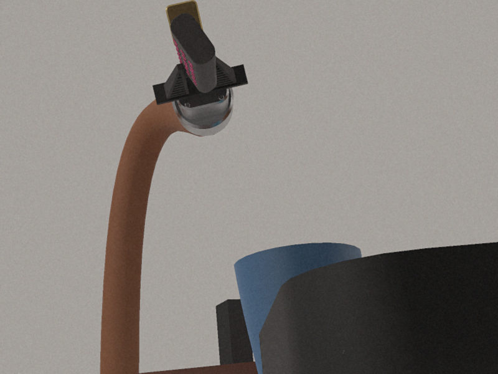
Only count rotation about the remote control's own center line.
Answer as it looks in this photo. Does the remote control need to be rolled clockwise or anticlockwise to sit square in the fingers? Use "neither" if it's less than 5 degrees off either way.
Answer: clockwise
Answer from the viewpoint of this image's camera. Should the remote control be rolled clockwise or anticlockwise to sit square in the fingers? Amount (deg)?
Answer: 22 degrees clockwise
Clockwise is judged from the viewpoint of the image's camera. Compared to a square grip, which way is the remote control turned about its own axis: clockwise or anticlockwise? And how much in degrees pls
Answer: 22 degrees anticlockwise
